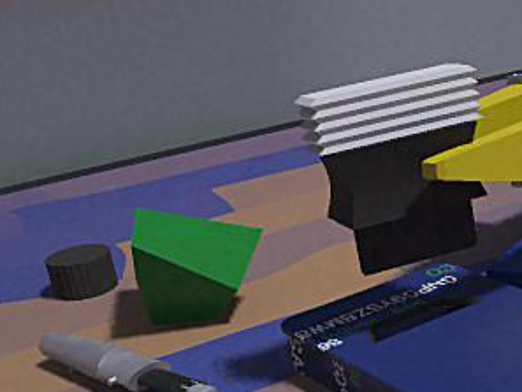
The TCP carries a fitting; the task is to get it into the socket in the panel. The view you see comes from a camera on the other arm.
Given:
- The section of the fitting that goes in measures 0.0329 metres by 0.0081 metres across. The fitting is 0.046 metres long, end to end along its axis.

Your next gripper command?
Swing the fitting's top 3° to the right and 4° toward the viewer, pivoting on its lower end. Twist it 13° anticlockwise, as seen from its top. Shift the fitting 1 mm to the left and 2 mm away from the viewer. Then slide it straight in.
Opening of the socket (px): [417, 316]
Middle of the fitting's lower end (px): [415, 258]
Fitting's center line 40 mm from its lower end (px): [388, 104]
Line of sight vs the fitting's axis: 75°
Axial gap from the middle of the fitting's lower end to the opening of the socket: 17 mm
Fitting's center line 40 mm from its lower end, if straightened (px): [396, 104]
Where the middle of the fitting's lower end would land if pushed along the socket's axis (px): [423, 319]
